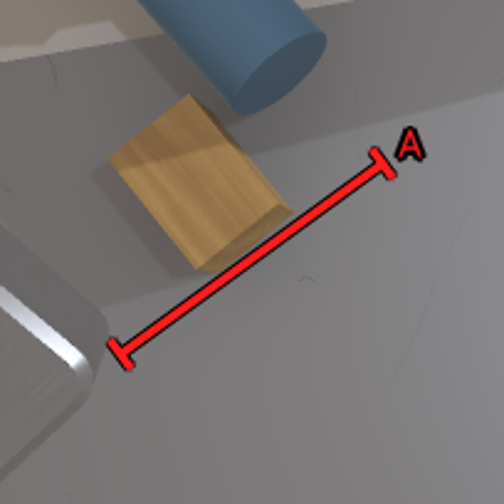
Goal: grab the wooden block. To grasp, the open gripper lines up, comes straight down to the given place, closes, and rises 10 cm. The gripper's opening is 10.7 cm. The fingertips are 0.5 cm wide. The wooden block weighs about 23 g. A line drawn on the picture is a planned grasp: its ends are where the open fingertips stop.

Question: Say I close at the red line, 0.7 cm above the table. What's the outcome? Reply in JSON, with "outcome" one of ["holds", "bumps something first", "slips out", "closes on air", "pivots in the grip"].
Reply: {"outcome": "closes on air"}
